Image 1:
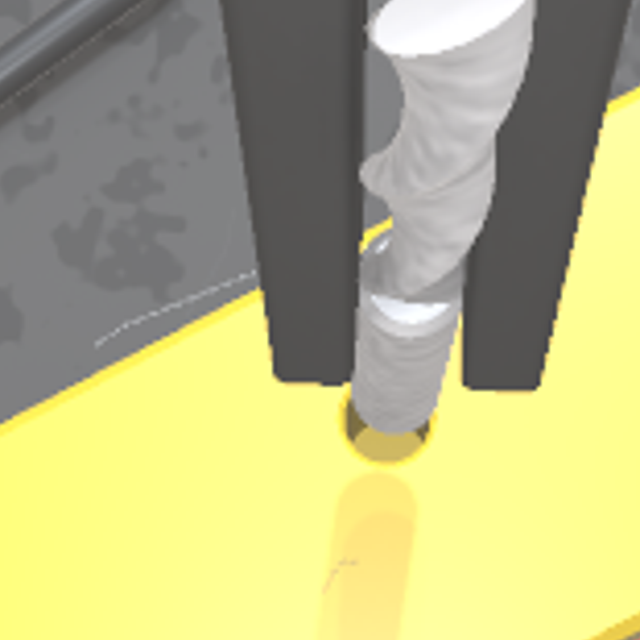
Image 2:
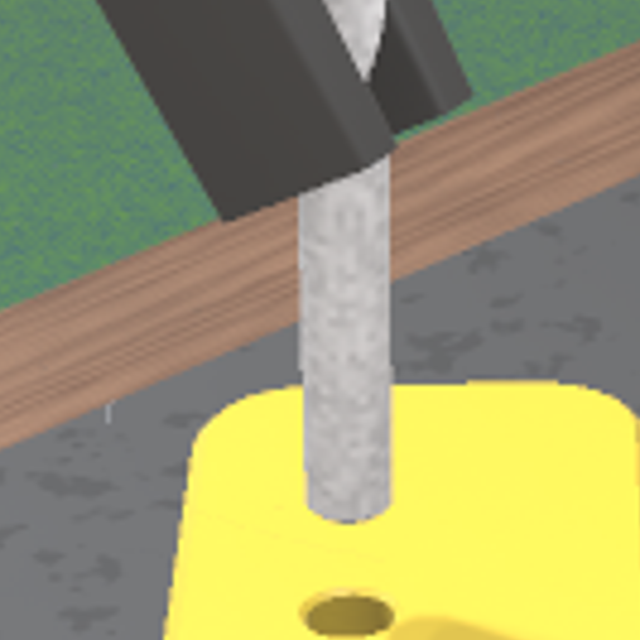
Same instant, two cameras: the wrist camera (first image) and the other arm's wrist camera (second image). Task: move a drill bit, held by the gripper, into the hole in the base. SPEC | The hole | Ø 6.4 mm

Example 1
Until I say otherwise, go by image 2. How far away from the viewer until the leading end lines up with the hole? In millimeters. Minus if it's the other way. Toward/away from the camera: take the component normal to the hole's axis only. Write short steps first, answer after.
Image 2: leading end at [348, 507], hole at [350, 612]
Image 1: leading end at [395, 391], hole at [387, 418]
Let g be the gap along the axis, d the offset away from image 2's camera, and s the offset to the right in image 2
s ≈ 0.3 mm
In image 2 it looks 7.4 mm out along the axis: 0.86 g + 0.5 d = 7.4
In image 1 it looks 0.6 mm across the axis (right is positive): 0.86 d + 0.51 s = 0.6
Solving: g = 8.3 mm, d = 0.5 mm
Answer: -0.5
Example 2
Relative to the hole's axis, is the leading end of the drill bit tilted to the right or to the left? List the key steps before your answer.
Leading end at [348, 507]
30 mm back along its center line: [341, 109]
If it were straight, that would be at [329, 112]
The difference has a component of 13.1 px to the right
At about 15.08 px/mm, that's 13.1 / 15.08 = 0.9 mm
Its top leans asin(0.9 / 30) = 2° that way, so its leading end points to the left
Answer: Left
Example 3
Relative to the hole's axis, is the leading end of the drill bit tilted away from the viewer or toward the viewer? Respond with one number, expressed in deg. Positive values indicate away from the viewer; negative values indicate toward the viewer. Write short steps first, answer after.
If it were straight, the drill bit would be seen about 61° from end-on
It's seen about 62° from end-on
Its top leans 62 - 61 = 1° away from the viewer, so its leading end points toward the viewer
Answer: -1
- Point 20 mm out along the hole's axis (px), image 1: [387, 346]
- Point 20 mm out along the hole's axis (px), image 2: [337, 361]
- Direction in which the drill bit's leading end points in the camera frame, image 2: [-0.03, 0.87, 0.49]
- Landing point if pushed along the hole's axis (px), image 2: [354, 608]
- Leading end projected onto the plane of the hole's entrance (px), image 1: [394, 418]
